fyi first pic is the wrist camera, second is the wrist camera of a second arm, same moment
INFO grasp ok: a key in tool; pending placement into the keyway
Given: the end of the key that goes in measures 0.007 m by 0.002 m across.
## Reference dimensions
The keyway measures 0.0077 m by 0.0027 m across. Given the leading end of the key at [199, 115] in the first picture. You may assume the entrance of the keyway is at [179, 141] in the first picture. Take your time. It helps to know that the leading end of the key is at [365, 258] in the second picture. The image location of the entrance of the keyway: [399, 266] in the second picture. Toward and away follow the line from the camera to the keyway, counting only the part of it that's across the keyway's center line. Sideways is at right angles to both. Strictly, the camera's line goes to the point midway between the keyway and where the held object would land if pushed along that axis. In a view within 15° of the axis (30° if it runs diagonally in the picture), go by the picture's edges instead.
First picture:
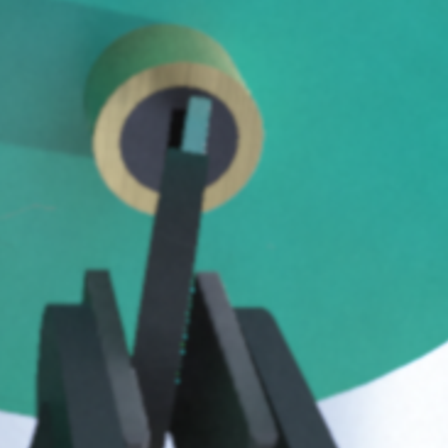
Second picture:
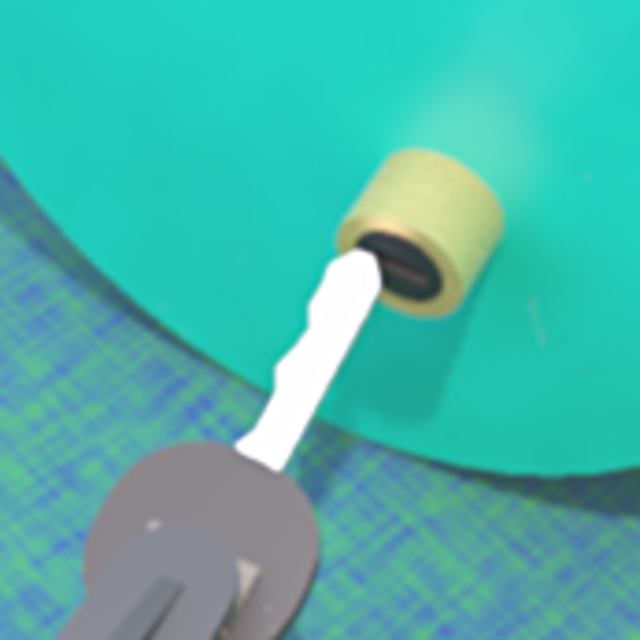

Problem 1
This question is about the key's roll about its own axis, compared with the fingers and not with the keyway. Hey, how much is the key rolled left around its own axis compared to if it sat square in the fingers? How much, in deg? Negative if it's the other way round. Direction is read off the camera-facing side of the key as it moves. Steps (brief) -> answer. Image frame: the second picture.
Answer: Across its tip, its midline runs from [358, 255] to [372, 261]
Square in the fingers, that would run from [358, 255] to [372, 261]
So it's rolled about 0°
So: 0

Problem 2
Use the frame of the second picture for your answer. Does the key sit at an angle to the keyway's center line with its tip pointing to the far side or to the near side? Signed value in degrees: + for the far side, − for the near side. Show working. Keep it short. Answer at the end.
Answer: If it were straight, the key would be seen about 56° from end-on
It's seen about 69° from end-on
Its back end leans 69 - 56 = 13° to the far side, so its tip points to the near side
So: -13
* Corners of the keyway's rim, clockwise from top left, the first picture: [171, 108], [196, 109], [187, 174], [162, 173]
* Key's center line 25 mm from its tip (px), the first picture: [181, 225]
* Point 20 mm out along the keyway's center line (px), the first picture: [213, 231]
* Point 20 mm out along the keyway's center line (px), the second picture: [325, 378]
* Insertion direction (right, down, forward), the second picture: [0.46, -0.73, 0.50]
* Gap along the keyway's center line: 1.9 mm
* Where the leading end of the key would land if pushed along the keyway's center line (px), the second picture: [372, 248]
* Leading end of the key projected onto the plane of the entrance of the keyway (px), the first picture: [195, 108]
